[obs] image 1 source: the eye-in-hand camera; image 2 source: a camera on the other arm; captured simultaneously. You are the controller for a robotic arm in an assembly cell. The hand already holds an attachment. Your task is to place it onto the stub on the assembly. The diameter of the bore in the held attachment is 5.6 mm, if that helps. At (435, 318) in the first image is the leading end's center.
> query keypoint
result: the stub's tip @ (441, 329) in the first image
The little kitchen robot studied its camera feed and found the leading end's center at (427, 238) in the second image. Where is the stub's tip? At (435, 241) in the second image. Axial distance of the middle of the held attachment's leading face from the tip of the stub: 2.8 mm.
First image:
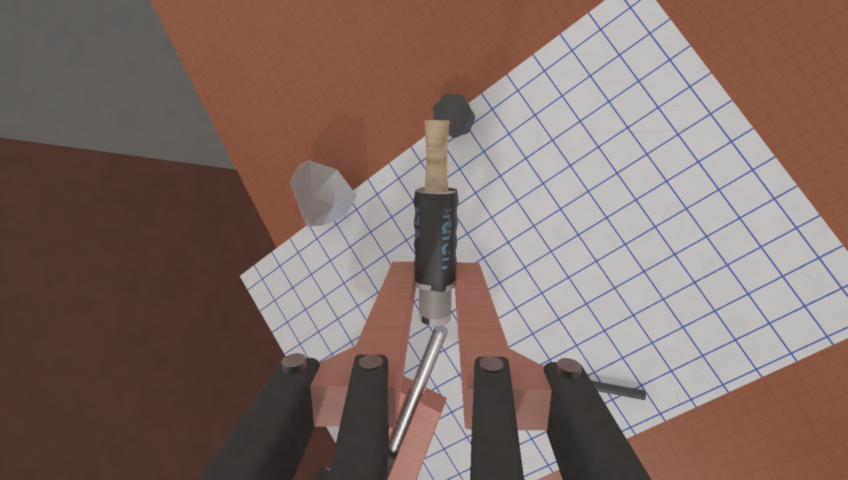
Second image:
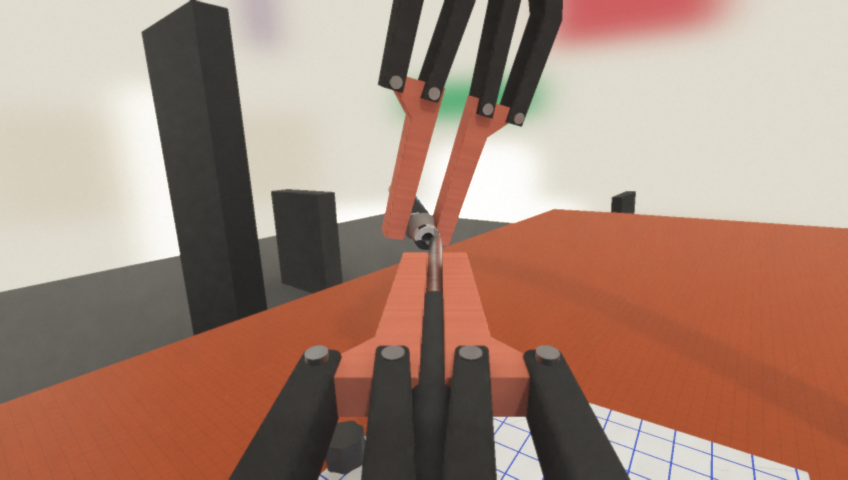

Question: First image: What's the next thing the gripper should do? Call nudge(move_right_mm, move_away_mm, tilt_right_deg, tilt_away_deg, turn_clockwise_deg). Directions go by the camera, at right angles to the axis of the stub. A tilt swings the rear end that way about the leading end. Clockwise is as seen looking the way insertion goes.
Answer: nudge(3.4, 0.1, 18, 5, 0)
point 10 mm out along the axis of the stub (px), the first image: (451, 304)
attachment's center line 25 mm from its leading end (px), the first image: (435, 250)
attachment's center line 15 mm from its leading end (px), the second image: (418, 224)
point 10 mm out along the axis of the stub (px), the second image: (435, 234)
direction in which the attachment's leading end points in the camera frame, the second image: [0.30, 0.40, -0.86]
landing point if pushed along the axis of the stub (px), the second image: (427, 240)
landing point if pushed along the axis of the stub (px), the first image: (432, 325)

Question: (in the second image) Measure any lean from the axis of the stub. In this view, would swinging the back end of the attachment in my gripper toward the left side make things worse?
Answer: Yes

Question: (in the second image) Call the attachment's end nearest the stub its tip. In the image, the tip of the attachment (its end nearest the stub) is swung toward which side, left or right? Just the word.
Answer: right
